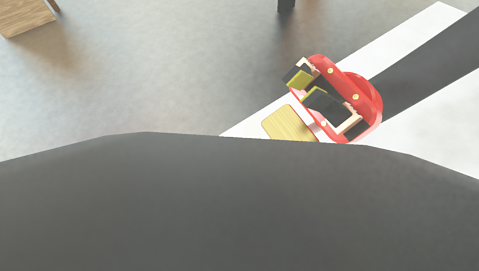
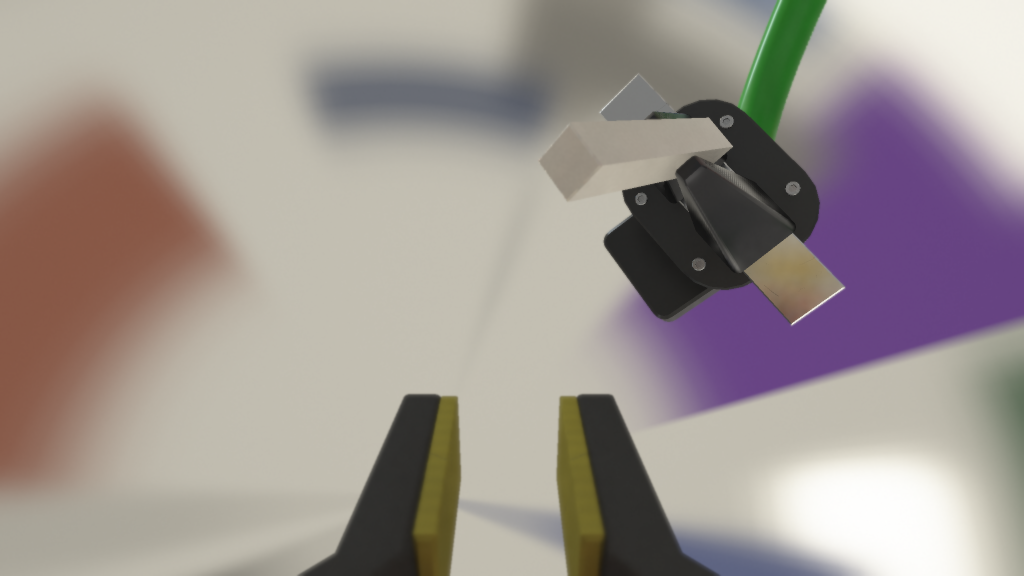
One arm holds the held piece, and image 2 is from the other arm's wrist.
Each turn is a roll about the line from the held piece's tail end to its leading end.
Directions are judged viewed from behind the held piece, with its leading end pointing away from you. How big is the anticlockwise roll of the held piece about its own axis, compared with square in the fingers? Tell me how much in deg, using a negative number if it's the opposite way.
+4
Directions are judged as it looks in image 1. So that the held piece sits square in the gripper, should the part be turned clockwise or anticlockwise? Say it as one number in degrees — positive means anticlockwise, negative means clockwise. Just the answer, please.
-4
